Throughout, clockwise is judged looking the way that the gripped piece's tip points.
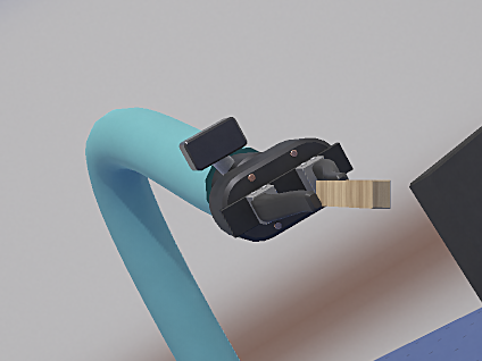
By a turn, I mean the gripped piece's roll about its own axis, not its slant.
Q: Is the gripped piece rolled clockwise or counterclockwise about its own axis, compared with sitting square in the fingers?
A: counterclockwise
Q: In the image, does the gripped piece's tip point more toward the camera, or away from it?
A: toward
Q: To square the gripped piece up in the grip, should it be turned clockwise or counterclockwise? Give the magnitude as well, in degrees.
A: 30° clockwise
